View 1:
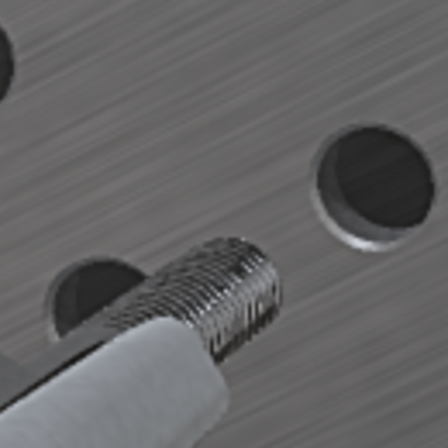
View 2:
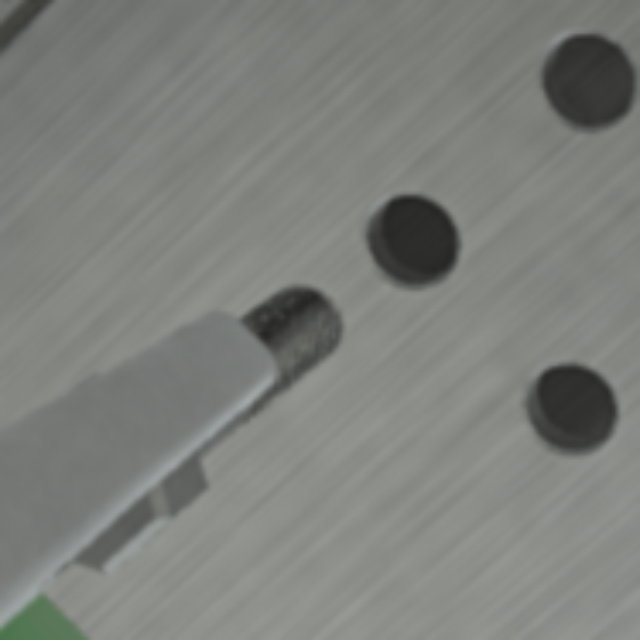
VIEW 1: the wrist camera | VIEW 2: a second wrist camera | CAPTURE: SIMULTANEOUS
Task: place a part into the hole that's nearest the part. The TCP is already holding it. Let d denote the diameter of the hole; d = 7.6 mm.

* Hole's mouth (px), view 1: [373, 187]
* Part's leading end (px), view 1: [232, 285]
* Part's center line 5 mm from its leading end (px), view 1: [199, 309]
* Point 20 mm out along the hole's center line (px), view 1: [264, 267]
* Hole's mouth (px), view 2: [410, 240]
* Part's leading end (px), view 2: [304, 323]
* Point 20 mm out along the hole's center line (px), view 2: [325, 303]
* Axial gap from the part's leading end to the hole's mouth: 24.9 mm
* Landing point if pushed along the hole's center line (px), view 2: [412, 243]
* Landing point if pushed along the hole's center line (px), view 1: [371, 183]
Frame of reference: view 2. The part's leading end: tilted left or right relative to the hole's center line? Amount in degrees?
0.0 degrees
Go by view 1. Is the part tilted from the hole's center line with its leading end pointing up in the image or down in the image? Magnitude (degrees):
0.0 degrees
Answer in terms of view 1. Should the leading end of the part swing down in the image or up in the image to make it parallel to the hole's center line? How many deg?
0.0 degrees
